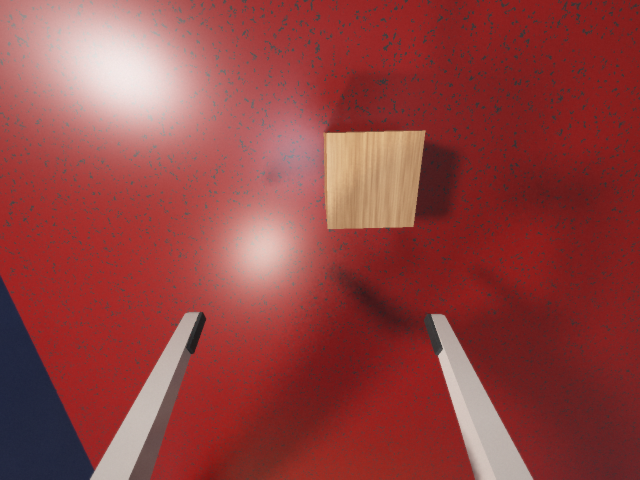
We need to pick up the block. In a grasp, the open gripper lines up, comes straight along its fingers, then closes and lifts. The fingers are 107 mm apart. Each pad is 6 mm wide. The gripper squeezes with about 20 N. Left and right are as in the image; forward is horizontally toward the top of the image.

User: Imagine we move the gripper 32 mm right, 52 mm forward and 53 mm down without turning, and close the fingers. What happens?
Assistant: It's held firmly, and lifts cleanly.
